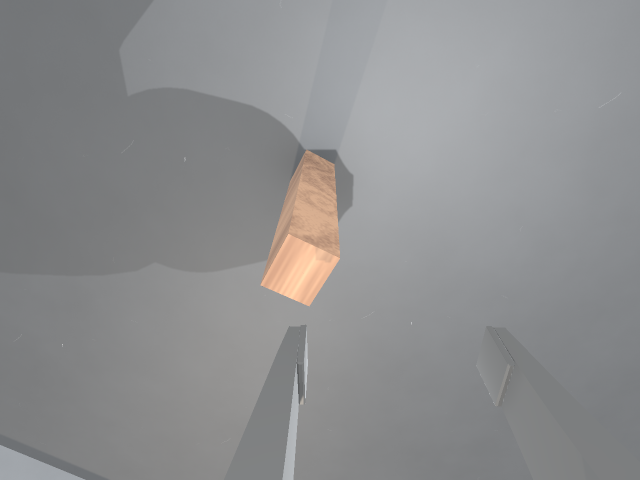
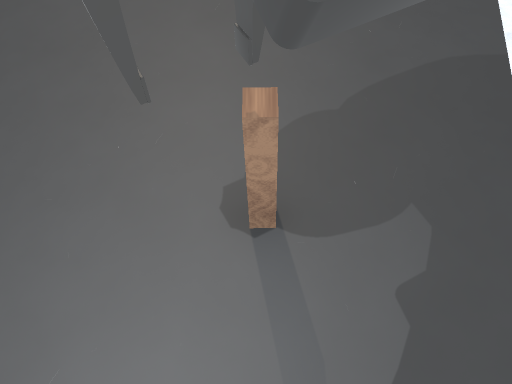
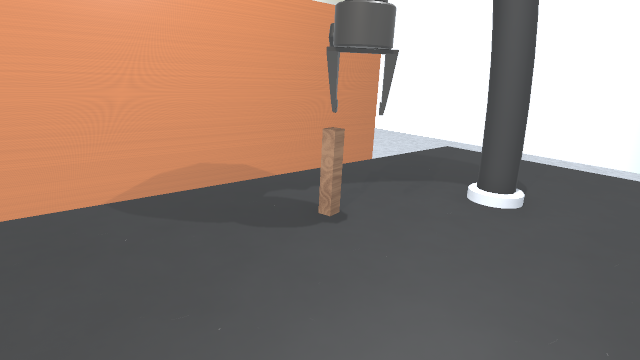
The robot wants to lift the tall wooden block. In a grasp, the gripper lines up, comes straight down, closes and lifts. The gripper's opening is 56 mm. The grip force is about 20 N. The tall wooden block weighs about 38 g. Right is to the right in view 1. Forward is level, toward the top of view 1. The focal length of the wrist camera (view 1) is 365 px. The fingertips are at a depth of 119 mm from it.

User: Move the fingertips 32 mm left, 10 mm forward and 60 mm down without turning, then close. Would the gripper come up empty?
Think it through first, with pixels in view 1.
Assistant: Open fingertips: (243, 234) and (364, 235)
Their height above the table: 88 mm
Way in: clear.
The fingers overlap it by 36 mm from their tips.
Width at the pads: 29 mm
Once gripped, the pads press on it head-on.
Weight: about 38 g
Center of mass: (307, 208), 3 mm horizontally from the middle of where it's gripped
The pads can hold that.
Answer: No.

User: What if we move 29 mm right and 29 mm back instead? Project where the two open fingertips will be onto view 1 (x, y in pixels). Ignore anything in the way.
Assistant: (389, 406) and (546, 408)

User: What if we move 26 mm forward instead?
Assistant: (305, 276) and (498, 276)

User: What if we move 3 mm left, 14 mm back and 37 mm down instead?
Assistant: (305, 308) and (435, 308)

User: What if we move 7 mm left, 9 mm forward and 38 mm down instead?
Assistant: (295, 260) and (433, 261)
